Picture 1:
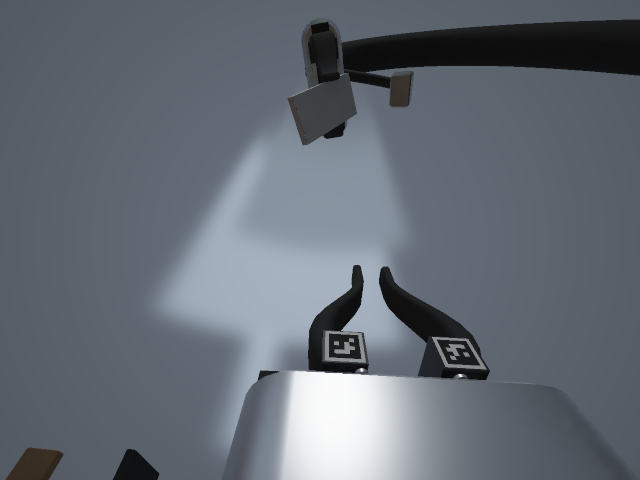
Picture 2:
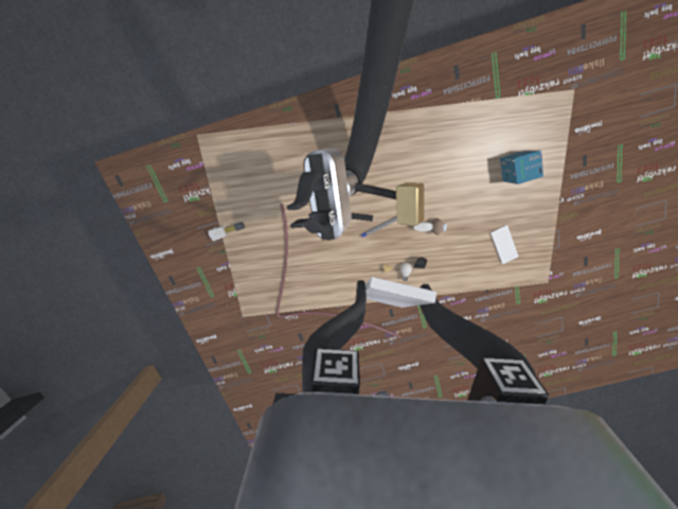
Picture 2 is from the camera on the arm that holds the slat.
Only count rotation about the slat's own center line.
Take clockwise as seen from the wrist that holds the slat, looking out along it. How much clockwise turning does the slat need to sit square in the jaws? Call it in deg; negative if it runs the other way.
-10
